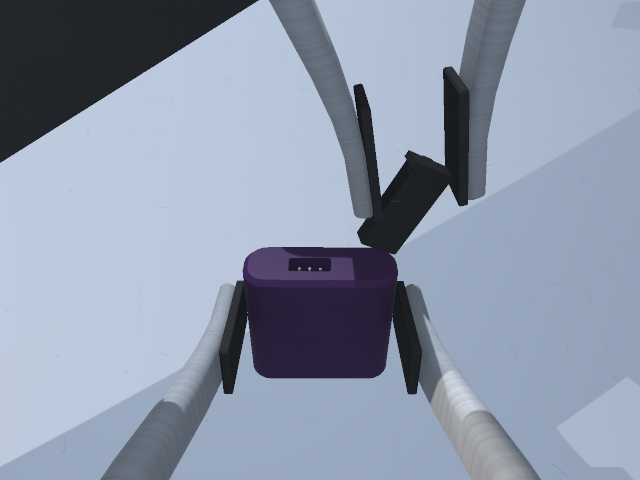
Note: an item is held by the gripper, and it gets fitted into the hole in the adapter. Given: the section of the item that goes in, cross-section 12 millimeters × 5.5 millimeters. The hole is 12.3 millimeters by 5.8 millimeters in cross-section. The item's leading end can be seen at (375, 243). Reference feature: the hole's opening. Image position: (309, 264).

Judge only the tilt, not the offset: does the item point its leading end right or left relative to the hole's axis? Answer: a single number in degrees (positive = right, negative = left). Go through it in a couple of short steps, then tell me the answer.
Leading end at (375, 243)
20 mm back along its center line: (415, 188)
If it were straight, that would be at (381, 183)
The difference has a component of 35.6 px right
At about 3.83 px/mm, that's 35.6 / 3.83 = 9.3 mm
Its back end leans asin(9.3 / 20) = 28° that way, so its leading end points left
=> -28
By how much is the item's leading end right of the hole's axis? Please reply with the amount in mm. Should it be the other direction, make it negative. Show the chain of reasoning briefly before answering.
Leading end at (375, 243), hole at (309, 264)
Gap along the axis ≈ 5.9 mm
Pushed straight in, it lands at (374, 259)
Its miss has a component of 64.3 px right
Scale that way ≈ 3.46 px/mm
Offset = 64.3 / 3.46 = 18.6 mm
=> 18.6
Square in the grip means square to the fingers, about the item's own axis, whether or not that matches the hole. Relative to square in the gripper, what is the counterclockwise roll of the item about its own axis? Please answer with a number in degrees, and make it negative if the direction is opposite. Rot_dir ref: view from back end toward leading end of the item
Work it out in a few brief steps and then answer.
Across its leading end, its midline runs from (358, 238) to (392, 249)
Square in the fingers, that would run from (357, 236) to (393, 251)
So it's rolled about 9° counterclockwise
=> 9
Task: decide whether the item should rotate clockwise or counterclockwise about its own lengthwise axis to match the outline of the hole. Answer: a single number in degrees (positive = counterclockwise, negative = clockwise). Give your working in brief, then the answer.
Across its leading end, its midline runs from (358, 238) to (392, 249)
Matched to the hole, that would run from (357, 235) to (393, 251)
So it's rolled about 11° counterclockwise
=> -11
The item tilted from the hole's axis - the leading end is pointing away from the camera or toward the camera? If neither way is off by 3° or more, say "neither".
Toward
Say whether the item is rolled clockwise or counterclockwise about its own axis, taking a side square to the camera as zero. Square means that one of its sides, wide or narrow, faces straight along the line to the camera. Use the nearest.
Counterclockwise
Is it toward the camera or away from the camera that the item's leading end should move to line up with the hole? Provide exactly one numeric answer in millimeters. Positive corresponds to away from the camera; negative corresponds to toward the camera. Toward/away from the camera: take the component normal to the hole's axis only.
-3.4
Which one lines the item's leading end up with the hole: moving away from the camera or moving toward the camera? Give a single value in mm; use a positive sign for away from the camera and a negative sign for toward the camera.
-3.4
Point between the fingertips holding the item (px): (415, 198)
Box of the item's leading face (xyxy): [355, 232, 395, 255]
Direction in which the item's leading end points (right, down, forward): [-0.47, 0.73, 0.49]
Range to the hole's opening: 14.7 cm
